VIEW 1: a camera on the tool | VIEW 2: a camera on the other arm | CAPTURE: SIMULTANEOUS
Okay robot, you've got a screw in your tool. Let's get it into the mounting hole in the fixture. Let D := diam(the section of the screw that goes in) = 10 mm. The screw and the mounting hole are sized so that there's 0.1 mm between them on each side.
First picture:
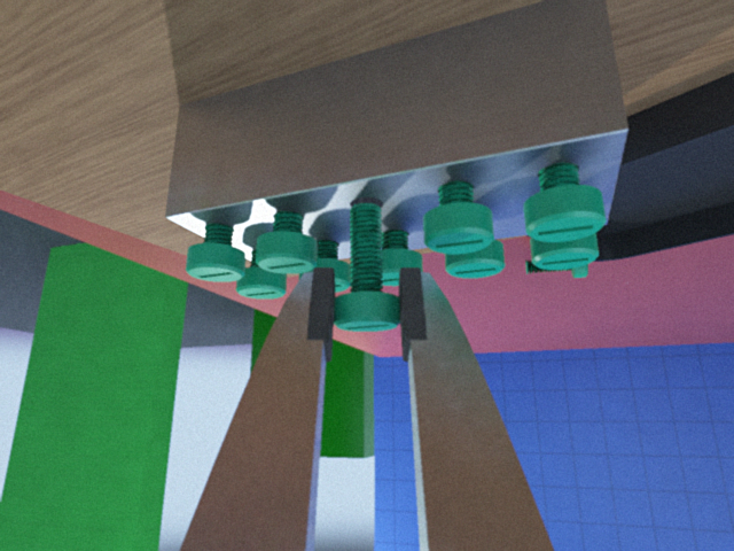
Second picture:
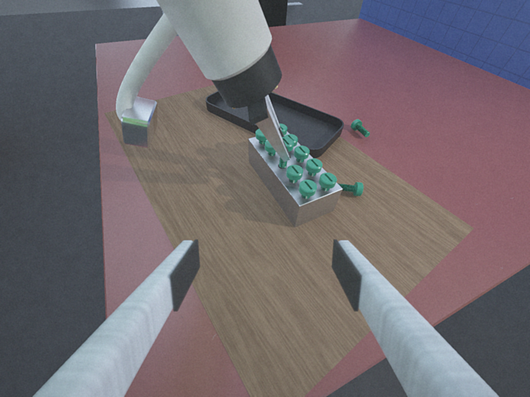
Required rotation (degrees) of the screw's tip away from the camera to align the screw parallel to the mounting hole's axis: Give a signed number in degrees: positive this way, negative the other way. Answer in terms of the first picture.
0
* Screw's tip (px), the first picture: (365, 209)
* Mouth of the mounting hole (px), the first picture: (366, 204)
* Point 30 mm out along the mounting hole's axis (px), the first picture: (366, 300)
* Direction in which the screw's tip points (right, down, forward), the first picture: [-0.01, -0.96, 0.28]
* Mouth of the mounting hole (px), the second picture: (281, 166)
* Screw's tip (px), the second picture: (282, 165)
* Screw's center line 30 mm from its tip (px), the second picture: (285, 145)
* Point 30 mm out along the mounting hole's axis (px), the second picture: (284, 146)
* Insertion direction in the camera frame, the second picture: [-0.04, 0.65, 0.76]
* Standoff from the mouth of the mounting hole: 1 mm
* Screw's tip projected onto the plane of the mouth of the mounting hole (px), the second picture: (282, 166)
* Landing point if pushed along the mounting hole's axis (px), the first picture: (365, 205)
